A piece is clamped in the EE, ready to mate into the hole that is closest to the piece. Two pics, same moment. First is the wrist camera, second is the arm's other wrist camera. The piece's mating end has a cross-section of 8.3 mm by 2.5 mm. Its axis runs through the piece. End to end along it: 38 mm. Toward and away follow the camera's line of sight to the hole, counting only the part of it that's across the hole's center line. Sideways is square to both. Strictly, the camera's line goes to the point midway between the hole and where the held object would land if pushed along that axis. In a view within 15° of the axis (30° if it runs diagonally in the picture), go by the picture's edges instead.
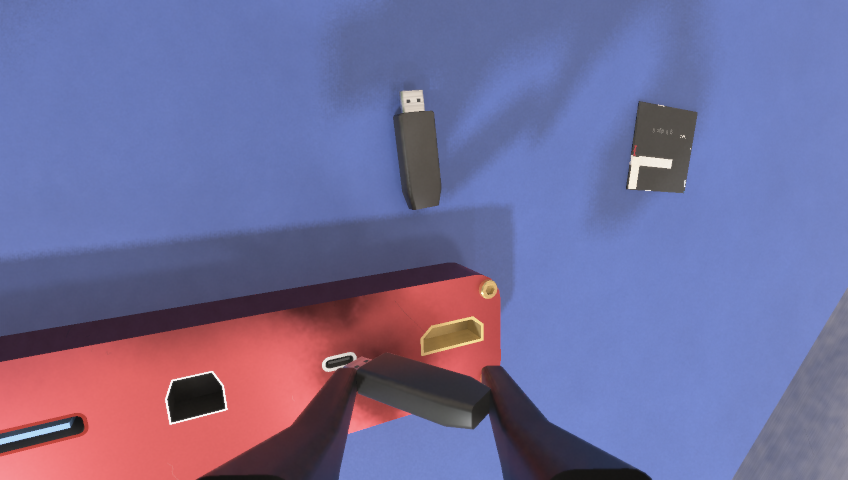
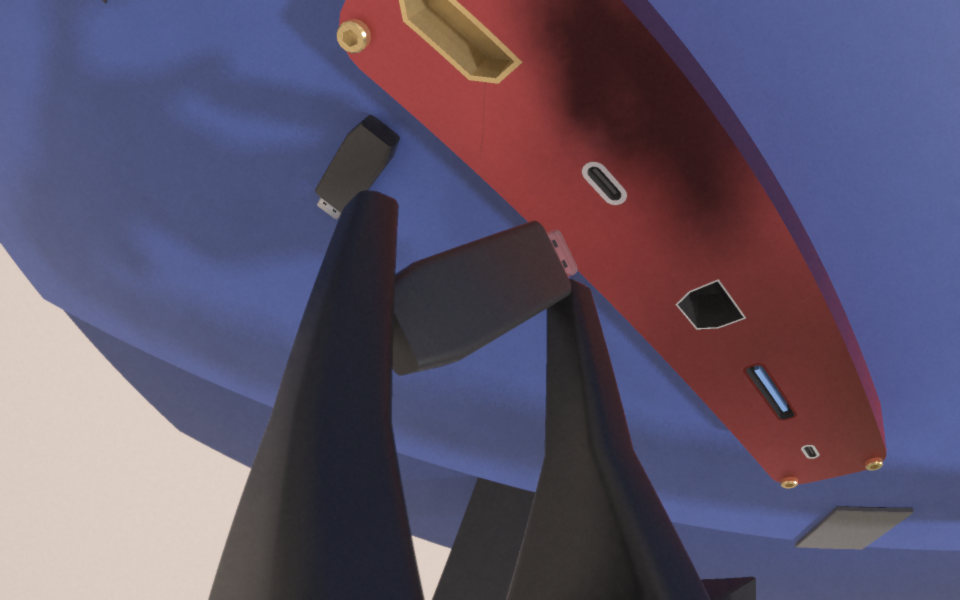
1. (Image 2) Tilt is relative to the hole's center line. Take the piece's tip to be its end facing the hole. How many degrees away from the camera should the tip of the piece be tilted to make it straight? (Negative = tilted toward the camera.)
-20°

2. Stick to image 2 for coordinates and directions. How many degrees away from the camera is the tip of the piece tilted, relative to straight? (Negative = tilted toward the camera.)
20°

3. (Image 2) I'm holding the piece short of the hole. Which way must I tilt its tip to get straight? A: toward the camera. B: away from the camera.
A

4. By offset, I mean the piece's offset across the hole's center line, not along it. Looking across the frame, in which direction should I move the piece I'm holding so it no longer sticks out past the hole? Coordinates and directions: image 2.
To the right.

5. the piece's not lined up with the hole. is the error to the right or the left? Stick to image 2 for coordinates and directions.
to the left

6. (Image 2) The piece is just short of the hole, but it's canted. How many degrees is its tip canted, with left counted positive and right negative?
-24°

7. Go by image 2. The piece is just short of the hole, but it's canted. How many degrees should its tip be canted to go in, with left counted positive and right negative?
+24°

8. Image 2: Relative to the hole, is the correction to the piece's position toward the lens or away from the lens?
Toward the lens

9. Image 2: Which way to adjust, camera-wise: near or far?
Near.

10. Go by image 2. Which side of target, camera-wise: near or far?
Far.
